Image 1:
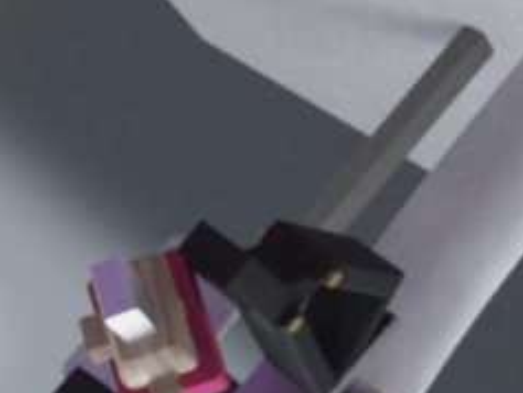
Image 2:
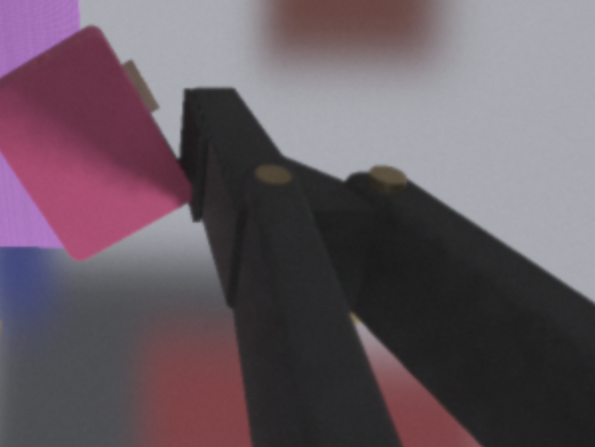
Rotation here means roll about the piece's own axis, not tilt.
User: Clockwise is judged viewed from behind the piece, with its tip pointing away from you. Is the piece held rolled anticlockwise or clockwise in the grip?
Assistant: anticlockwise

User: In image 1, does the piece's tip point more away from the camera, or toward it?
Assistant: toward

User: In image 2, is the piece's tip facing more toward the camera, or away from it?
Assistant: away
